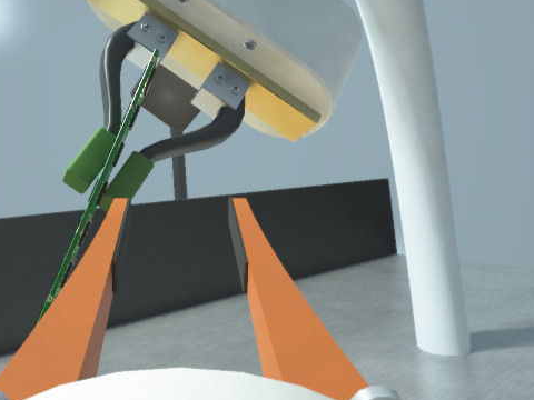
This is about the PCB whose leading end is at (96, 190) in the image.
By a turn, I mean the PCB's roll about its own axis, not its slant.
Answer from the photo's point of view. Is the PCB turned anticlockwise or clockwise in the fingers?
Anticlockwise
